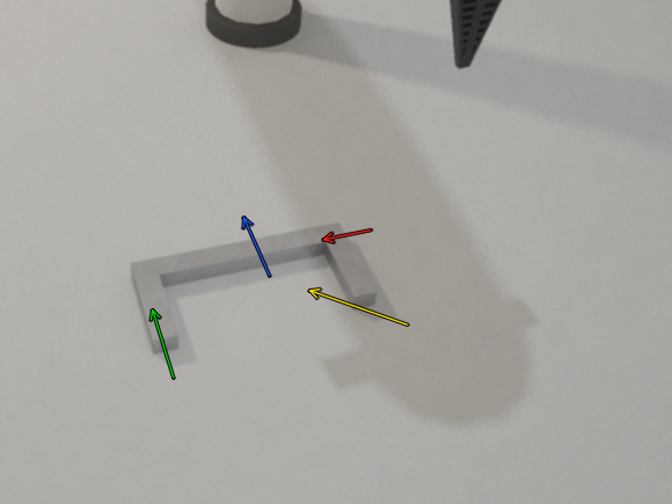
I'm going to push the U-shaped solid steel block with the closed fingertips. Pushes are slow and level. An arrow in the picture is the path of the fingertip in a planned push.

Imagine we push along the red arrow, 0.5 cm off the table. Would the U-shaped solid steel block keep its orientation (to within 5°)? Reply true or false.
true
